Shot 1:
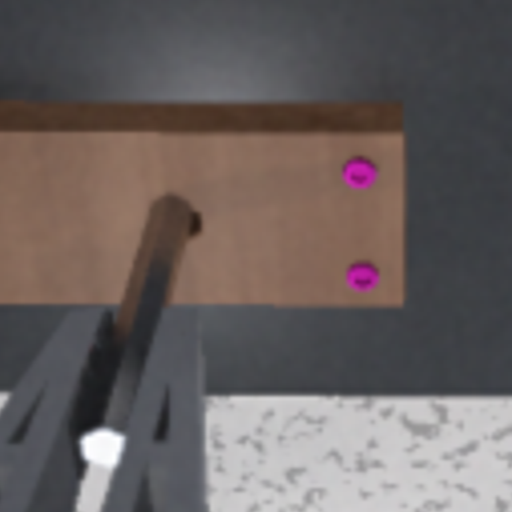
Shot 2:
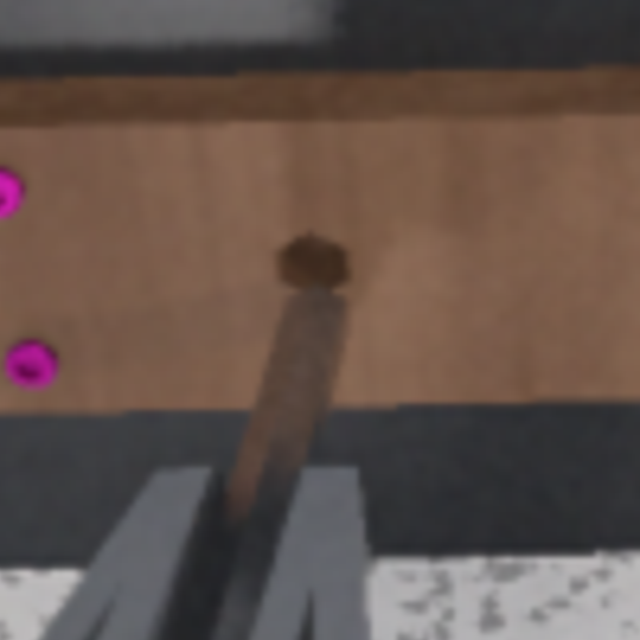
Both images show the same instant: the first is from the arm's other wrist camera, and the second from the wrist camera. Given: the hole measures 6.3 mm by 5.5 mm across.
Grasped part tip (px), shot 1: [172, 209]
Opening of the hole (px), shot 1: [179, 223]
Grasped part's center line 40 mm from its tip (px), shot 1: [110, 434]
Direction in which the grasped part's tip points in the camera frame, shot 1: [-0.01, -0.49, 0.87]
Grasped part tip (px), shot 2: [319, 310]
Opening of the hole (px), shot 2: [312, 267]
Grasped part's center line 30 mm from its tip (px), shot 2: [249, 562]
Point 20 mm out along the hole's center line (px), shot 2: [274, 420]
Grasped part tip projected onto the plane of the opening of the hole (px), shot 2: [321, 300]
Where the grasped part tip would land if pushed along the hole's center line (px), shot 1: [174, 203]

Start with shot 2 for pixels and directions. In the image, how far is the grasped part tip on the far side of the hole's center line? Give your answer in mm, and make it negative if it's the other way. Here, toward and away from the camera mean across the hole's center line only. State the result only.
3.0

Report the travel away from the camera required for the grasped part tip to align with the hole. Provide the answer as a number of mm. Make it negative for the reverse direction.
-3.0

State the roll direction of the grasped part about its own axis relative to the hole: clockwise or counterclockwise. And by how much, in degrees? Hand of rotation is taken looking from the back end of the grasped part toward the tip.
0°

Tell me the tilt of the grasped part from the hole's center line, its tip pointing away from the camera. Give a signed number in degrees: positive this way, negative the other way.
0
